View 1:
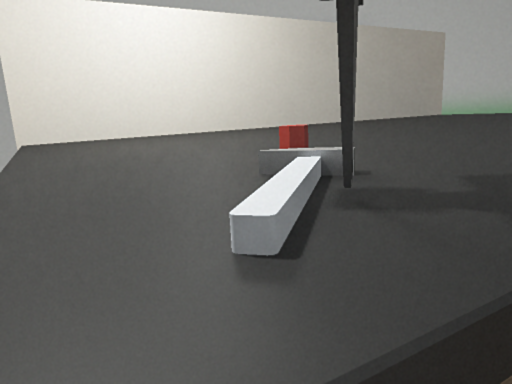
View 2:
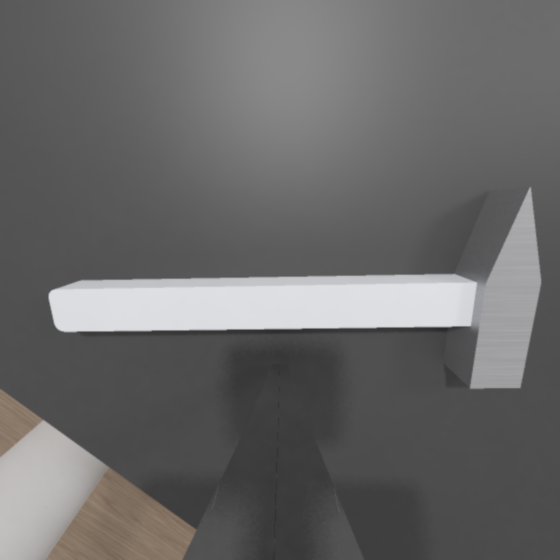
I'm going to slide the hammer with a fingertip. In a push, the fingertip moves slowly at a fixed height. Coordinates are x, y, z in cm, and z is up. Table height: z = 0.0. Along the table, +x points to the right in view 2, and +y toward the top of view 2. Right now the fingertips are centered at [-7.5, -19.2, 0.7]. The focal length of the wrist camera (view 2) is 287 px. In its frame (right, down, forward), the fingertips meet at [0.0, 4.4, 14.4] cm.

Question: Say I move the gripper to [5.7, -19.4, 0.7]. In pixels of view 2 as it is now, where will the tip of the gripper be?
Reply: [545, 372]

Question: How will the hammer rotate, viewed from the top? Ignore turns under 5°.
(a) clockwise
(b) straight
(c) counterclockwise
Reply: c

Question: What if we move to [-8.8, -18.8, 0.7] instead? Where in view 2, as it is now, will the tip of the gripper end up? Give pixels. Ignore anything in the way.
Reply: [254, 360]
